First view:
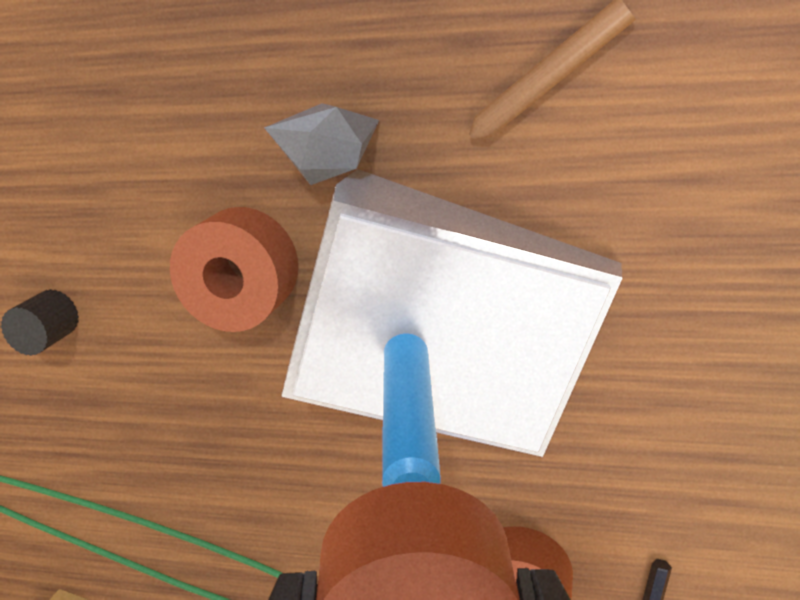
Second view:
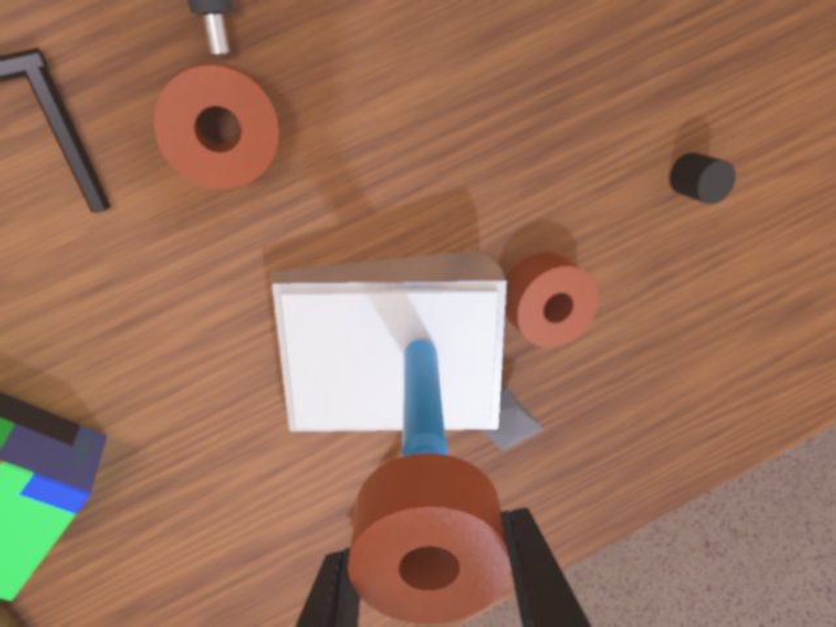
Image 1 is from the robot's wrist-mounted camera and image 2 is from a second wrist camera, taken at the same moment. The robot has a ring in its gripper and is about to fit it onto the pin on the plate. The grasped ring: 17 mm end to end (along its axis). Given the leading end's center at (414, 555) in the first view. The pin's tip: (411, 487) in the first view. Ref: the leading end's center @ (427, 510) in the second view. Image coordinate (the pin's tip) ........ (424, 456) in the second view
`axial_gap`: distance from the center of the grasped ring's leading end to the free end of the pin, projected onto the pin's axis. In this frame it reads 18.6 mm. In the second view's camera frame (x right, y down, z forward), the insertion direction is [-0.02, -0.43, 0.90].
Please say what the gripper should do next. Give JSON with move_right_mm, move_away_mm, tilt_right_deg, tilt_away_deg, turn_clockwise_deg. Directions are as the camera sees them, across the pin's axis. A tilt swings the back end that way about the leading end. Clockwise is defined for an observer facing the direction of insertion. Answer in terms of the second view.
{"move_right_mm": -0.1, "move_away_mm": -0.4, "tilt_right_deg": 1, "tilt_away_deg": 0, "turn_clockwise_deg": 0}
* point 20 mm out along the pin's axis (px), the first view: (414, 563)
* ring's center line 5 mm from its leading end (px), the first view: (415, 576)
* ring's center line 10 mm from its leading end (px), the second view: (428, 544)
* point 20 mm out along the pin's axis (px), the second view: (427, 513)
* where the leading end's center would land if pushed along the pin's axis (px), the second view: (425, 457)
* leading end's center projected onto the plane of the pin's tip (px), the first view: (411, 486)

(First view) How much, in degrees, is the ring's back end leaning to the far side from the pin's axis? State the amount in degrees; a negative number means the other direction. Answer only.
0
